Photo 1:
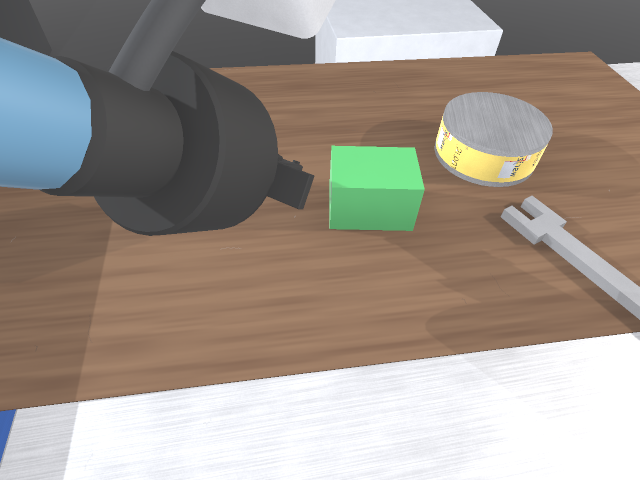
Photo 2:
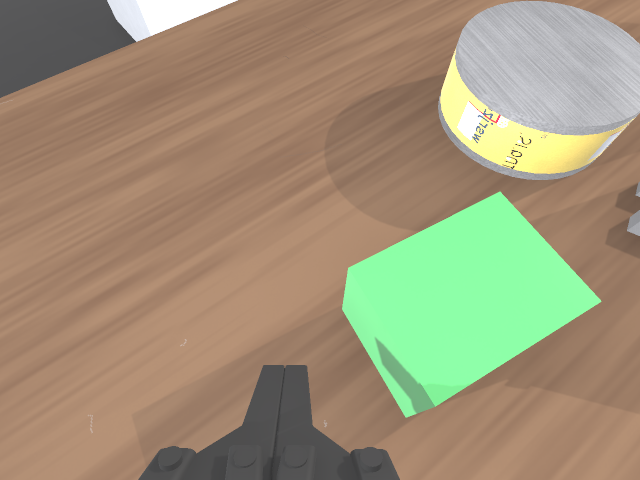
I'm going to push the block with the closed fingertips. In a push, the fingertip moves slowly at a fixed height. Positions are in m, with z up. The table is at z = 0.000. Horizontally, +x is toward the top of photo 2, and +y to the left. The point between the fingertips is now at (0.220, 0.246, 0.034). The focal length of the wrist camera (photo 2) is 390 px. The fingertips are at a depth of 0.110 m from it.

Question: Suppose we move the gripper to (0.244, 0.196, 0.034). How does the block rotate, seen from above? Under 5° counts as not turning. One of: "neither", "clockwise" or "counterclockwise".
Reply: neither
